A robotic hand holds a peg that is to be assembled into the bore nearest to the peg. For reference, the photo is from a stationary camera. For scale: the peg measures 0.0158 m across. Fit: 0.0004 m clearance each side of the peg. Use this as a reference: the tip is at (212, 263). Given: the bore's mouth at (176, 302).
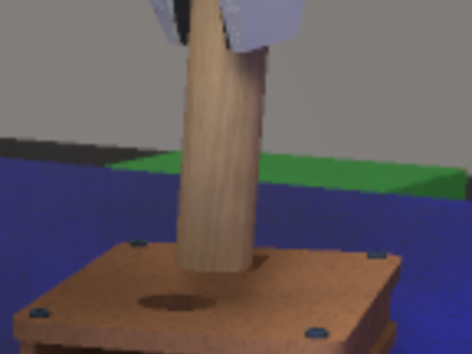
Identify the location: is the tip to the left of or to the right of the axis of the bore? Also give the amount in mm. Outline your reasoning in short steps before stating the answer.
Tip at (212, 263), bore at (176, 302)
Gap along the axis ≈ 7.7 mm
Pushed straight in, it lands at (211, 298)
Its miss has a component of 34.3 px to the right
Scale that way ≈ 4.83 px/mm
Offset = 34.3 / 4.83 = 7.1 mm
Final answer: Right, 7.1 mm

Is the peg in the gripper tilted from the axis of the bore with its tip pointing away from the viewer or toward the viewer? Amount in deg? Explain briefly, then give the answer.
If it were straight, the peg would be seen about 79° from end-on
It's seen about 76° from end-on
Its top leans 79 - 76 = 3° toward the viewer, so its tip points away from the viewer
Final answer: Away, 3°

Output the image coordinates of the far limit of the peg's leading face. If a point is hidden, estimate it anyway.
(213, 254)

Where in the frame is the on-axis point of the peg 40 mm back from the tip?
(225, 77)

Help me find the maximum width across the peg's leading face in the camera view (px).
76 px

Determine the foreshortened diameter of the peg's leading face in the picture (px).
18 px

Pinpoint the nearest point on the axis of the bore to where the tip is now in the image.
(178, 267)

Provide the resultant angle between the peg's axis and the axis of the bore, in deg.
3°
